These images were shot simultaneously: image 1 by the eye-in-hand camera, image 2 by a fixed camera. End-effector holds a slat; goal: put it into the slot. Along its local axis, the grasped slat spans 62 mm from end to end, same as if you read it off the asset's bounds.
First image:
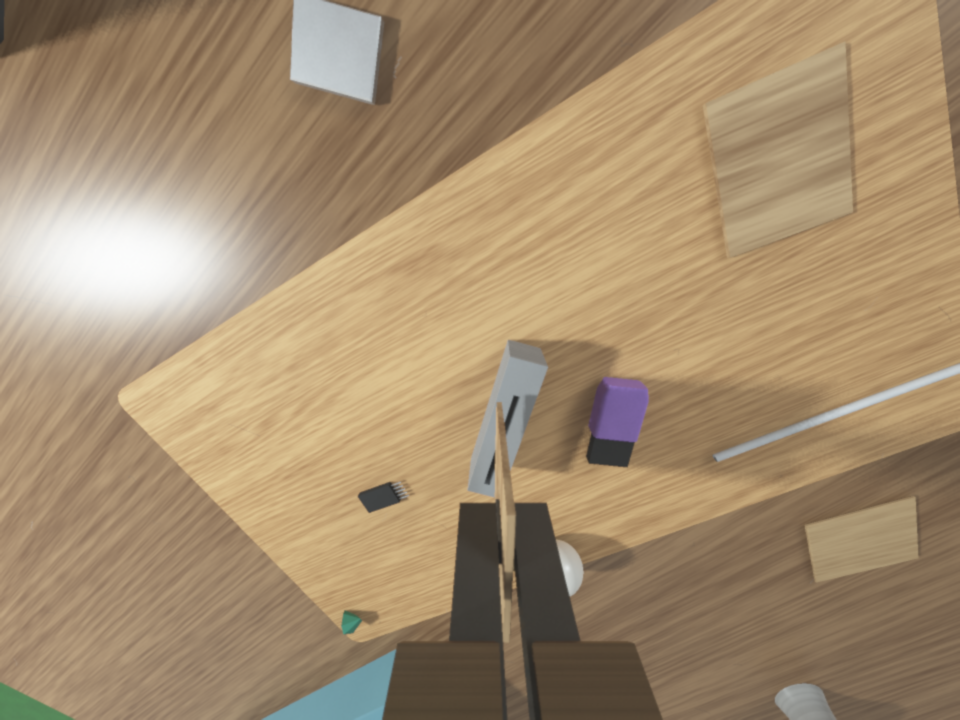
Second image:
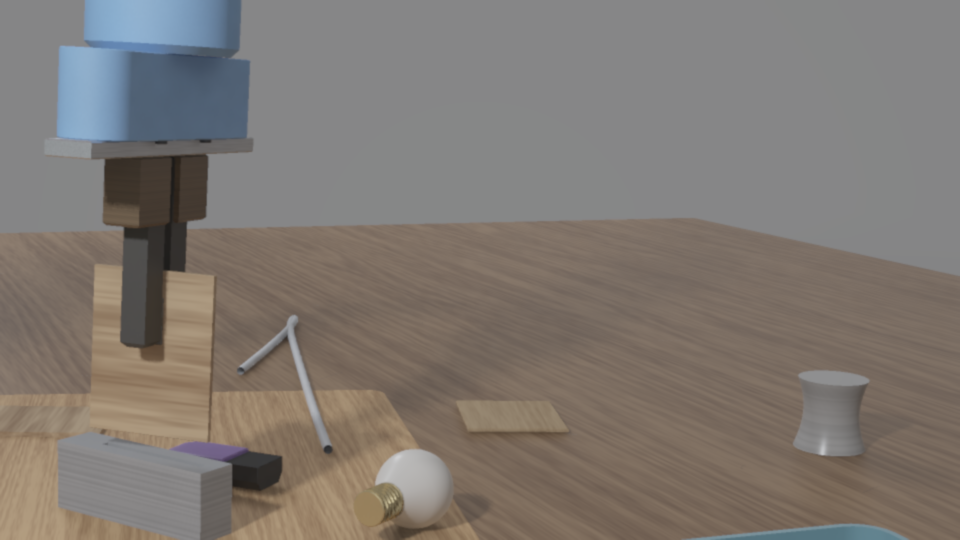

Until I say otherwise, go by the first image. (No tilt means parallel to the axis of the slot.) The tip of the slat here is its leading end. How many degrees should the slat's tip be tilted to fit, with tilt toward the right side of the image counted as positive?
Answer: 2°
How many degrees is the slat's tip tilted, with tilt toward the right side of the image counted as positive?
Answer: -2°
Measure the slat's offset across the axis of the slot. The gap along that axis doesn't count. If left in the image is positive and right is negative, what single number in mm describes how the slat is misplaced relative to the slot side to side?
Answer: +1.5 mm
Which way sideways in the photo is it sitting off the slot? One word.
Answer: left
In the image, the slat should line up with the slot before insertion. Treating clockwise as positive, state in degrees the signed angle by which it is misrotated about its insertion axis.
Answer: -15°
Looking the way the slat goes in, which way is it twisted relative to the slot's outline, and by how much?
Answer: Counterclockwise, 15°
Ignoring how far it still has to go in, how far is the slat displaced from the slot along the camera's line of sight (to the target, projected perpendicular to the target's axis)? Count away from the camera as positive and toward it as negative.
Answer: -0.7 mm
